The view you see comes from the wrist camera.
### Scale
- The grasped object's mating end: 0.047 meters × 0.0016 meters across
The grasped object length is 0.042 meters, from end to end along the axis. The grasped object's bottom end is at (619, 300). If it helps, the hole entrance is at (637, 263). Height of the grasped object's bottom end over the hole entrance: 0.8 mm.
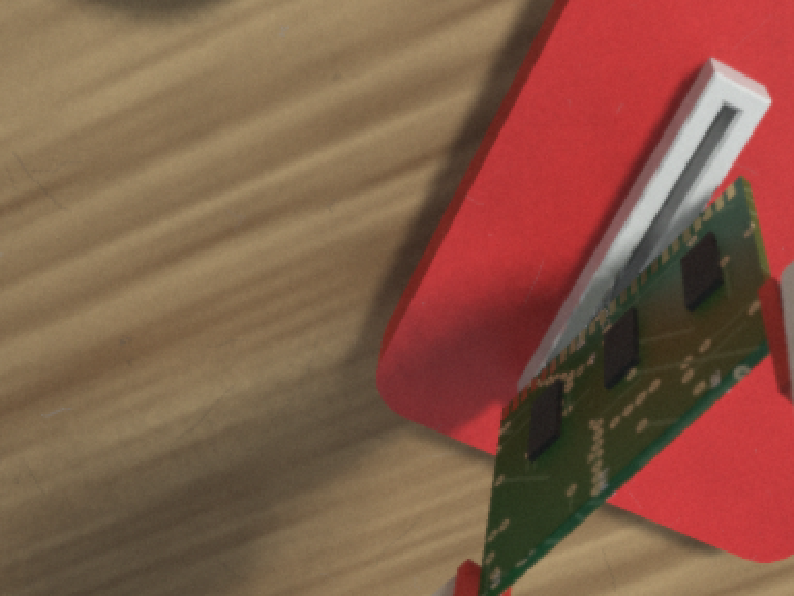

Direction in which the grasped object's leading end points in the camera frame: [0.01, -0.53, 0.85]
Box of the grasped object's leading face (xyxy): [504, 176, 747, 412]
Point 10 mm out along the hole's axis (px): (642, 298)

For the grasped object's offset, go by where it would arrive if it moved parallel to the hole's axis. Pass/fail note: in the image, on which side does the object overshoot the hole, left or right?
Left
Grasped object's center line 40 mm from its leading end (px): (621, 467)

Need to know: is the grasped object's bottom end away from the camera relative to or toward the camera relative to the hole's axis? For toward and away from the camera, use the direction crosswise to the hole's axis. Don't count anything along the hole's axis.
Away

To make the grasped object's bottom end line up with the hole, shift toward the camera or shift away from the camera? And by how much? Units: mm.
Toward, 4.8 mm

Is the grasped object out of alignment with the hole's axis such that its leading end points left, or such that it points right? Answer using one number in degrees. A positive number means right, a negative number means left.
3.0

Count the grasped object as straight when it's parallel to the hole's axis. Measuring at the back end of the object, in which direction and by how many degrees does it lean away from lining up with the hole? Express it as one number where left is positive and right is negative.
+3.0°

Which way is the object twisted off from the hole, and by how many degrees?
Clockwise, 13.6°

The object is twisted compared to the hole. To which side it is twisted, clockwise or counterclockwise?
Clockwise
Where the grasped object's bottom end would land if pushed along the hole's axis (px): (619, 298)
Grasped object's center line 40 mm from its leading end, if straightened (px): (642, 471)
